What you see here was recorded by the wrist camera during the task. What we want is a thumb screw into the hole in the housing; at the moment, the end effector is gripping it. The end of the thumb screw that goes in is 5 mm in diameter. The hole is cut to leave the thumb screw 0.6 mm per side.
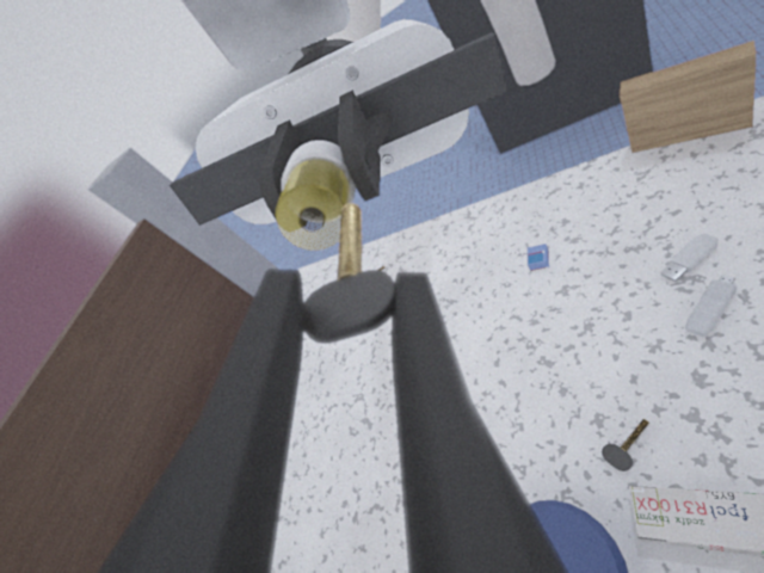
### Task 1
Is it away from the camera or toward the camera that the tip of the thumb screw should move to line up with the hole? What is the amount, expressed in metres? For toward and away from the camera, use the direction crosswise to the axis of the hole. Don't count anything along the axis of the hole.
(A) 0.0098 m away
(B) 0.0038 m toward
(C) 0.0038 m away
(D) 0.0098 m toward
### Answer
C
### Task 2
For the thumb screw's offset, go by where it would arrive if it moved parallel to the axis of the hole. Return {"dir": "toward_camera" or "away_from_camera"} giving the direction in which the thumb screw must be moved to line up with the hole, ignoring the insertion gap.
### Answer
{"dir": "away_from_camera"}
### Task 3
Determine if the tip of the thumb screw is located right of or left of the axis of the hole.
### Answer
right
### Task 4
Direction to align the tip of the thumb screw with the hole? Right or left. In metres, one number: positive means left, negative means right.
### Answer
+0.0089
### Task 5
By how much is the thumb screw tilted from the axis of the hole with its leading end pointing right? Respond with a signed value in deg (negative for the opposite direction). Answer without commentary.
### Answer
-1
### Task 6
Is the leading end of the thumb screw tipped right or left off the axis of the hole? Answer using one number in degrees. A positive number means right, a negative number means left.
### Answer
-1
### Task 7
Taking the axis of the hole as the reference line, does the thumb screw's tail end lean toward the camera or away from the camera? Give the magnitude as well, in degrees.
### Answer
away, 8°
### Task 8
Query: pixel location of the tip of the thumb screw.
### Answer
[351, 211]
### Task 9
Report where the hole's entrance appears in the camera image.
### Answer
[312, 219]
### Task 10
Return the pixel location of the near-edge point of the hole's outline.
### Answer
[313, 208]
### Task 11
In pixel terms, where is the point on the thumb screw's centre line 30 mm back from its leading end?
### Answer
[348, 302]
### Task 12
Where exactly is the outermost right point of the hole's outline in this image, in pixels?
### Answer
[325, 221]
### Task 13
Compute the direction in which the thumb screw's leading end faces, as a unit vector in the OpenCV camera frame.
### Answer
[-0.04, -0.68, 0.73]
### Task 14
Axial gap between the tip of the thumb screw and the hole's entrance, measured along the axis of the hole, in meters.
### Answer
0.0005 m
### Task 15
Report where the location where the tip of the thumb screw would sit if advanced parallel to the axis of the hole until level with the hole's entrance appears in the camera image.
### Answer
[351, 211]
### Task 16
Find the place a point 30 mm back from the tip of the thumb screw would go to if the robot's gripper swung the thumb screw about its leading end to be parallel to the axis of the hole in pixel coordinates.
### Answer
[349, 284]
